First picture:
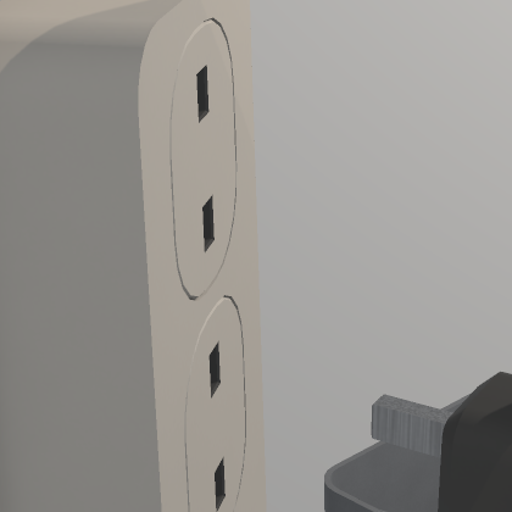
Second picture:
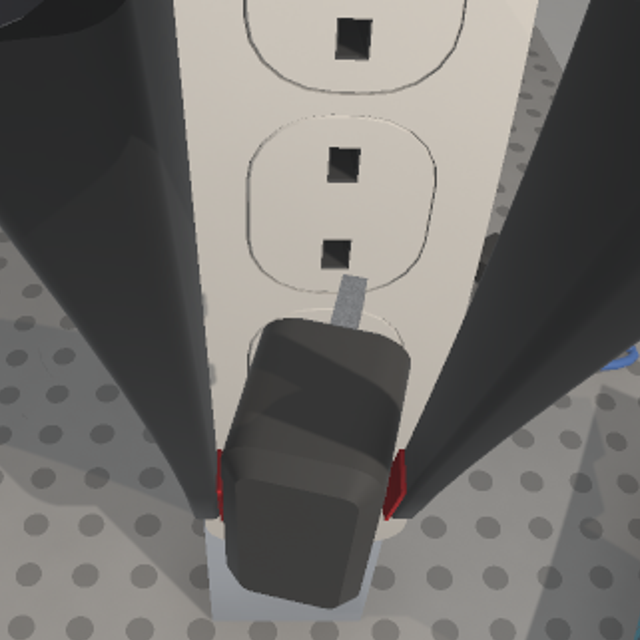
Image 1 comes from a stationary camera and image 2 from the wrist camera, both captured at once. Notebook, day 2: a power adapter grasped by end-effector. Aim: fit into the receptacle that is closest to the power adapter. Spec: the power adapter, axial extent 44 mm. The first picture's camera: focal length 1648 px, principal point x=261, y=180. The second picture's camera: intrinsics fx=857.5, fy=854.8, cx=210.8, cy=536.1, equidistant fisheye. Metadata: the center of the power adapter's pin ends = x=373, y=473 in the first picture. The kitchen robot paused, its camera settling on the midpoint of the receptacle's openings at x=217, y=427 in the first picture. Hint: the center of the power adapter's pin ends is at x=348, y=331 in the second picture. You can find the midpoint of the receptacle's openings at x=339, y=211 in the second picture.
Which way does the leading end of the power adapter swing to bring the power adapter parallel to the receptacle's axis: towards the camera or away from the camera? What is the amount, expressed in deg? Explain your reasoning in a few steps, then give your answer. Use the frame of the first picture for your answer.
If it were straight, the power adapter would be seen about 80° from end-on
It's seen about 69° from end-on
Its back end leans 80 - 69 = 11° towards the camera, so its leading end points away from the camera
Answer: 11 deg towards
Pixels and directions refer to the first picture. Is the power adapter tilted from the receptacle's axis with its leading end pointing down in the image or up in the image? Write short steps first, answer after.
Leading end at x=373, y=473
20 mm back along its center line: x=485, y=507
If it were straight, that would be at x=494, y=486
The difference has a component of 20.7 px down in the image
At about 6.28 px/mm, that's 20.7 / 6.28 = 3.3 mm
Its back end leans asin(3.3 / 20) = 9° that way, so its leading end points up in the image
Answer: Up
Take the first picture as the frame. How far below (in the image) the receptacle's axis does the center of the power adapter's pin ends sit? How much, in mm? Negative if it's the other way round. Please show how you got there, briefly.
Leading end at x=373, y=473, receptacle at x=217, y=427
Gap along the axis ≈ 26.8 mm
Pushed straight in, it lands at x=218, y=457
Its miss has a component of 28.9 px down in the image
Scale that way ≈ 5.98 px/mm
Offset = 28.9 / 5.98 = 4.8 mm
Answer: 4.8
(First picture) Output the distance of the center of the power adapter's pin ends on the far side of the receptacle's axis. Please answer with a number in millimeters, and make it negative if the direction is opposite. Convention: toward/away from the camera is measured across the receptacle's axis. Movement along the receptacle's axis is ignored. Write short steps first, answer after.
The first picture: leading end at x=373, y=473, receptacle at x=217, y=427
The second picture: leading end at x=348, y=331, receptacle at x=339, y=211
Let g be the gap along the axis, d the offset away from the first picture's camera, and s the offset downward in the first picture
s ≈ 4.8 mm
In the first picture it looks 26.5 mm out along the axis: 0.97 g + 0.26 d = 26.5
In the second picture it looks -1.1 mm across the axis (right is positive): 0.76 d - 0.65 s = -1.1
Solving: g = 26.6 mm, d = 2.7 mm
Answer: 2.7
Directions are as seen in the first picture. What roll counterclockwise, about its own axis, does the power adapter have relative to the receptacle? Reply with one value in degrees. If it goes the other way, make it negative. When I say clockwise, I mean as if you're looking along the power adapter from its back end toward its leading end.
0
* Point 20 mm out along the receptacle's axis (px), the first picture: x=333, y=439
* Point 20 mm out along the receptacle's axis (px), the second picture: x=349, y=282
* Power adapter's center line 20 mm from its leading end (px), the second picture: x=325, y=421
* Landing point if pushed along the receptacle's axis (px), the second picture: x=336, y=233
